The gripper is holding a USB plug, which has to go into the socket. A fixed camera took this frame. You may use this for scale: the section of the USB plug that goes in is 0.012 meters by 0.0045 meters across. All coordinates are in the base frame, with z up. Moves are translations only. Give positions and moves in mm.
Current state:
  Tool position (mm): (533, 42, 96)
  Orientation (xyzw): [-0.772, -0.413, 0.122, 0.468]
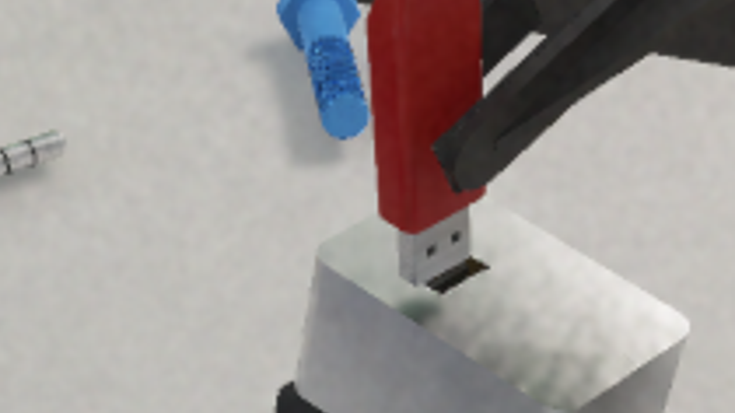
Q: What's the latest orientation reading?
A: [-0.772, -0.413, 0.122, 0.468]
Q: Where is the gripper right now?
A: (533, 42, 96)
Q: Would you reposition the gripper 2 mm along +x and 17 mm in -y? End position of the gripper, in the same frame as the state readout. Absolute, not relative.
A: (535, 25, 96)
